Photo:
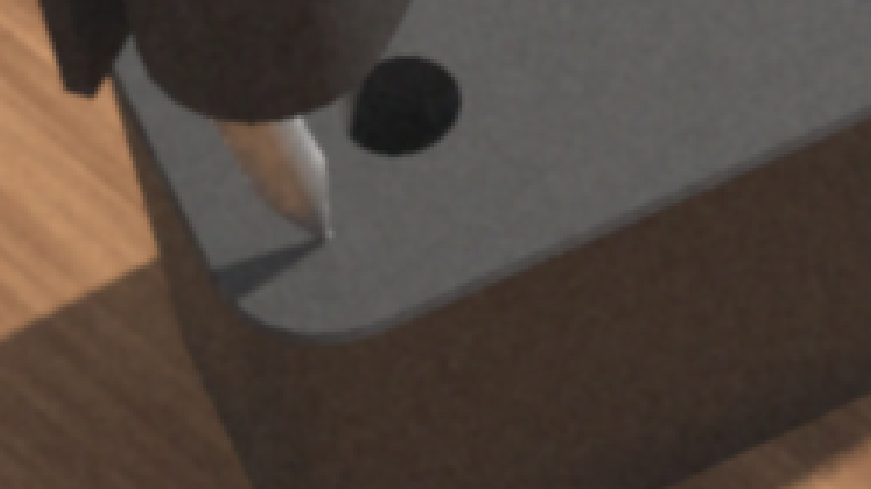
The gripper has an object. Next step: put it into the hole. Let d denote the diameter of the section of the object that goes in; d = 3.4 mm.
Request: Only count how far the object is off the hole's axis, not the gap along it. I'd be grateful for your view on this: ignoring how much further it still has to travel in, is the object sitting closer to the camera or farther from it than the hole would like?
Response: closer
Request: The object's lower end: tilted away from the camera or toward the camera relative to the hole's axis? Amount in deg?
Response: Toward, 3 deg
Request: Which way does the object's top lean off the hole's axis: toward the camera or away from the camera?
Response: Away
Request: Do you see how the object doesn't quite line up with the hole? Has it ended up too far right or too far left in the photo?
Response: It's ended up too far left.
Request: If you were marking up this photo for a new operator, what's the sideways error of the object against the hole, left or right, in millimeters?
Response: Left, 4.6 mm
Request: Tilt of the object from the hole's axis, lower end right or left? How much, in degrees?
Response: Right, 10 deg
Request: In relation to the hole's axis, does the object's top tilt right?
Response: No
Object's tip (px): (324, 237)
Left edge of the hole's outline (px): (340, 119)
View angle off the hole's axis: 35 deg
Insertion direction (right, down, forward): [-0.02, 0.65, 0.76]
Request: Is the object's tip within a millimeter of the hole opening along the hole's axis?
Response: Yes
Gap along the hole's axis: 0.2 mm
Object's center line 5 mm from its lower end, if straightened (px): (310, 177)
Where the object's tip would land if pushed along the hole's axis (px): (325, 239)
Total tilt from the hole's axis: 11 deg
